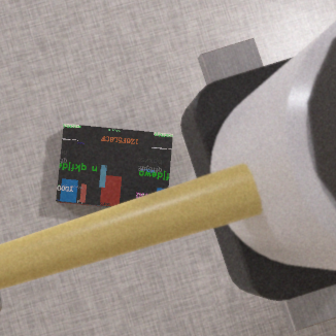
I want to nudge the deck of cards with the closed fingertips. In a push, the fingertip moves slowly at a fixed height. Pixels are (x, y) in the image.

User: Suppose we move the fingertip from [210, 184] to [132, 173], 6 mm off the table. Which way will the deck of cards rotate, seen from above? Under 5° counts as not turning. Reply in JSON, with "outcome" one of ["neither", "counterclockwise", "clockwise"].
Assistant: {"outcome": "neither"}
